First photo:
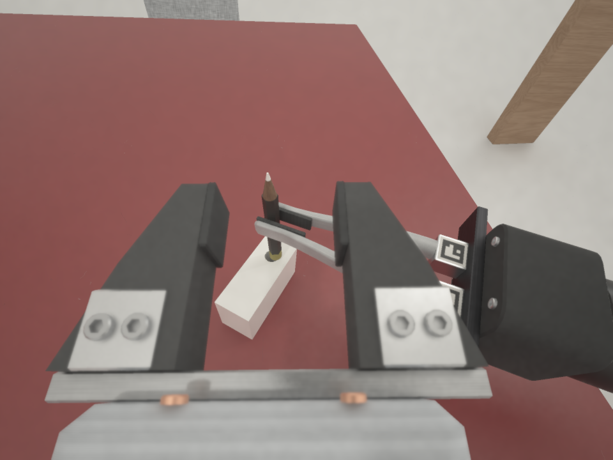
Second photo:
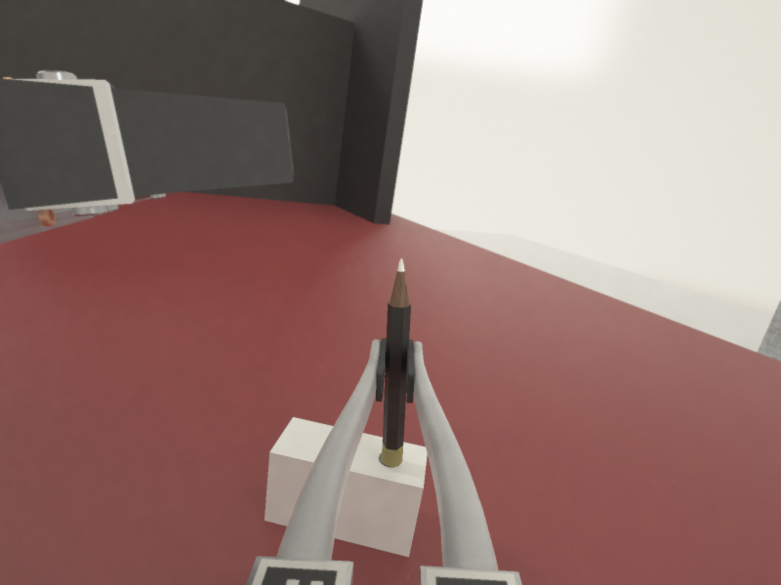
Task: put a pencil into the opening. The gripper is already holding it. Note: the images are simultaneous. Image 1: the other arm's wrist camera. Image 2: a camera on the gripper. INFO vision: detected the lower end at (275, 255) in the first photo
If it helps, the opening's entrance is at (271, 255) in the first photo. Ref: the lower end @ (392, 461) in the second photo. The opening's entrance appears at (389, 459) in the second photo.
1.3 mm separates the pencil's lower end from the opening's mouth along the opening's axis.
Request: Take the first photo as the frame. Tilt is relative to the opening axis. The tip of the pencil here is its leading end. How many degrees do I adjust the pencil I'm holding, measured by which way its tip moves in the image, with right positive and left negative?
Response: -3°
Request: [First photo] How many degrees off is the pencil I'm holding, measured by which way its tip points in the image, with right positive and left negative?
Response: 3°
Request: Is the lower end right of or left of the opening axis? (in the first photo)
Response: right
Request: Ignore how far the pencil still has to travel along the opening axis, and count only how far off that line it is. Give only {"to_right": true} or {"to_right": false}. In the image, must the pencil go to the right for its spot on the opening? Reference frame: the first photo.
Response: {"to_right": false}
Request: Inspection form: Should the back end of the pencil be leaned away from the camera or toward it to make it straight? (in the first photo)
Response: The back end should be leaned 6° away from the camera.
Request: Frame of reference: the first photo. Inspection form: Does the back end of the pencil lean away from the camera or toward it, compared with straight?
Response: The back end leans 6° toward the camera.
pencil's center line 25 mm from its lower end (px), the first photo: (274, 238)
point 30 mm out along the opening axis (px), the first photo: (271, 231)
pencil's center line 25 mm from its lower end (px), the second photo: (394, 409)
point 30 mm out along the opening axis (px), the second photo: (400, 398)
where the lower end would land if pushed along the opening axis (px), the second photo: (391, 463)
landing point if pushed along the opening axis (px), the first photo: (275, 256)
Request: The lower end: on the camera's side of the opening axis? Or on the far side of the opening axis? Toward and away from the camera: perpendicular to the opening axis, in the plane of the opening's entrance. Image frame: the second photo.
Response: camera's side
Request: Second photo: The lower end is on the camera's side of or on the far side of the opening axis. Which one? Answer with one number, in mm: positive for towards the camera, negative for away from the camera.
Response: 2.8
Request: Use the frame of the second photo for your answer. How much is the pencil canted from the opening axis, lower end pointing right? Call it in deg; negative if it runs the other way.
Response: 6
